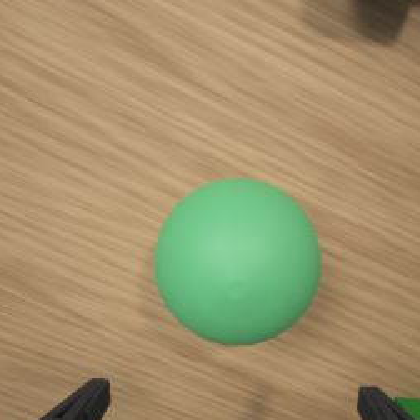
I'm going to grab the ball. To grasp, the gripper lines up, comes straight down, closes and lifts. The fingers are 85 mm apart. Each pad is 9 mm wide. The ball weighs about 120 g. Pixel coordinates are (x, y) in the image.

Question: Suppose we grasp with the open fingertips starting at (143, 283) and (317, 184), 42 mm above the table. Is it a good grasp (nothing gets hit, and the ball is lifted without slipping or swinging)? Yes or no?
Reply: Yes
